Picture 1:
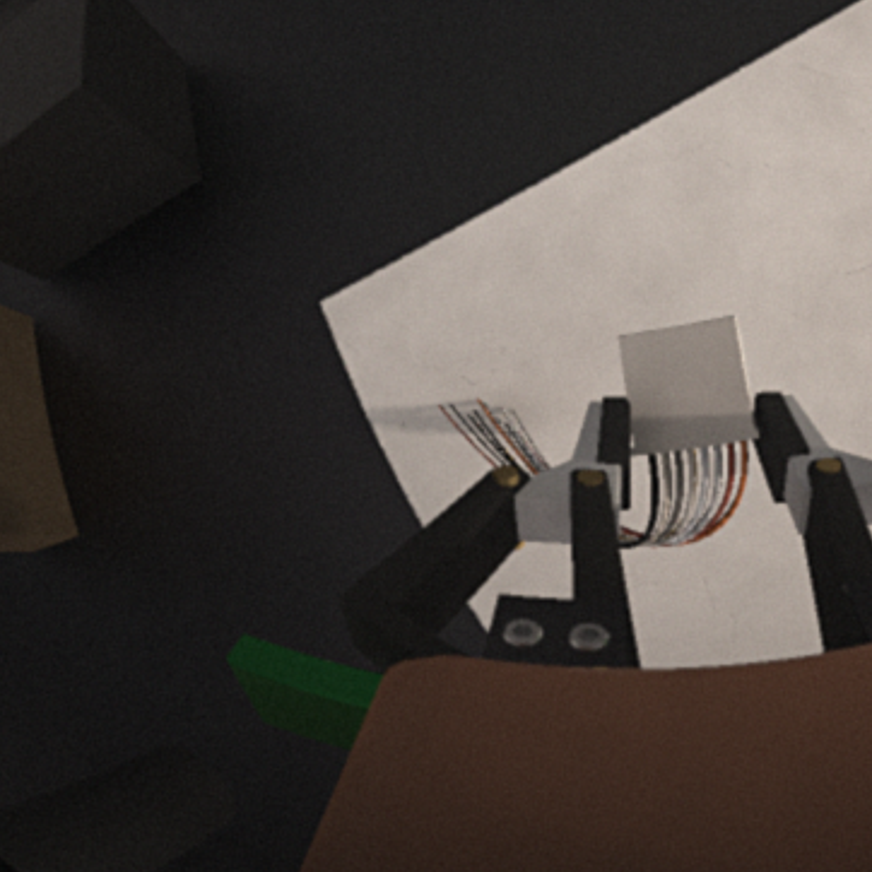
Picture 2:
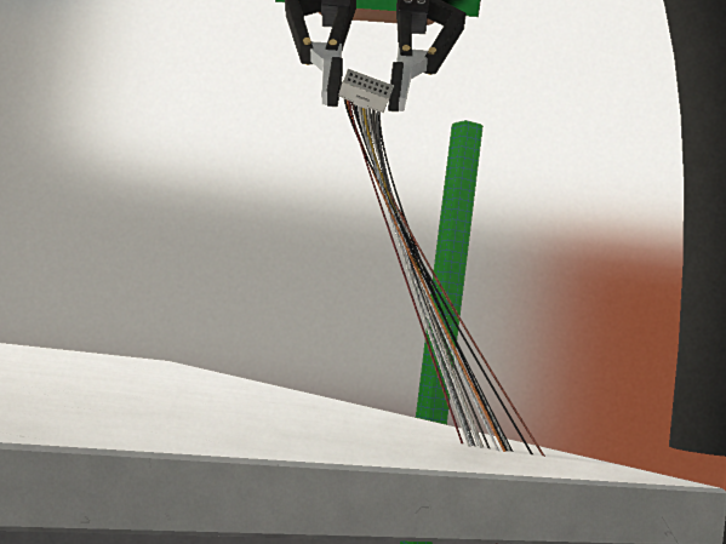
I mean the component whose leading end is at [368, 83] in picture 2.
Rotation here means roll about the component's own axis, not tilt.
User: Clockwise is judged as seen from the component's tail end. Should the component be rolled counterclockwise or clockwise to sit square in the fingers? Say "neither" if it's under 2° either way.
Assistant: clockwise
